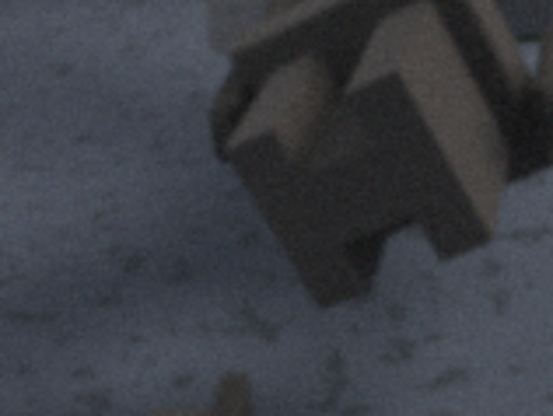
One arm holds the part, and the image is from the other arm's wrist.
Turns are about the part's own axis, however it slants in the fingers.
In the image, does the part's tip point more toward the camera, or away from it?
toward
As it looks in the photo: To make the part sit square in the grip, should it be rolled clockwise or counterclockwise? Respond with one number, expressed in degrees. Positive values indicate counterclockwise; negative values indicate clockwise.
-22.2
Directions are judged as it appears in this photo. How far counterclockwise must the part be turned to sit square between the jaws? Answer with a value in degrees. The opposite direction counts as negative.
-22.2
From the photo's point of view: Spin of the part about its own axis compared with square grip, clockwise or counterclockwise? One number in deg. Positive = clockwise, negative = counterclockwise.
-22.2
